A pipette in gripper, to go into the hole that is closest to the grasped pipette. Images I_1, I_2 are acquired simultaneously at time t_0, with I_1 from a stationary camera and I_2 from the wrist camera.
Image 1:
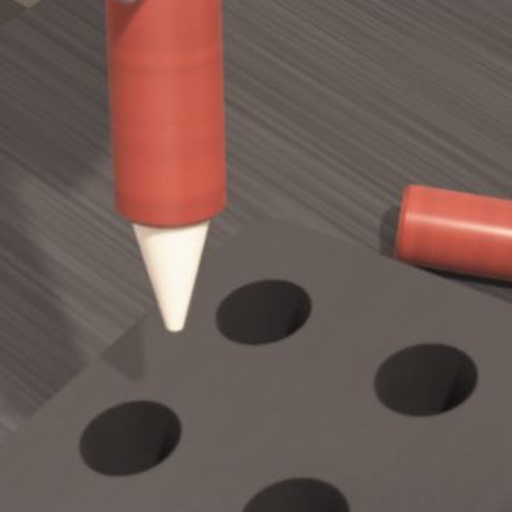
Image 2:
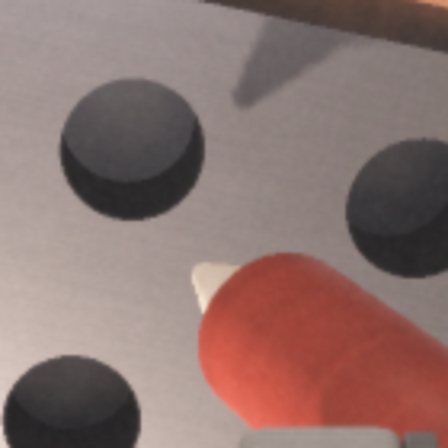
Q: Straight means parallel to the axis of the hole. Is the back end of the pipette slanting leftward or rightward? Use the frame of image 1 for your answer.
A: It slants rightward.
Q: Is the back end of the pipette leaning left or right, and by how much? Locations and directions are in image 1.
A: Right, 12°
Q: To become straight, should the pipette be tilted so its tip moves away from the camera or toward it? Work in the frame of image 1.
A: It should be tilted so its tip moves away from the camera.
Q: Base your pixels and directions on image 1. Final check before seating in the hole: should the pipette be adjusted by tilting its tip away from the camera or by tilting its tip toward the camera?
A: It should be adjusted by tilting its tip 12° away from the camera.
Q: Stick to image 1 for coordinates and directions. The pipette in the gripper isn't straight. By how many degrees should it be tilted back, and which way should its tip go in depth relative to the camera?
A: 12°, tip away from the camera
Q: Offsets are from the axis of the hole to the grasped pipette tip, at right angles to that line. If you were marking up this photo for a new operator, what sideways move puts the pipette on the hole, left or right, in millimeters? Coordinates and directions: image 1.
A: Left, 10 mm
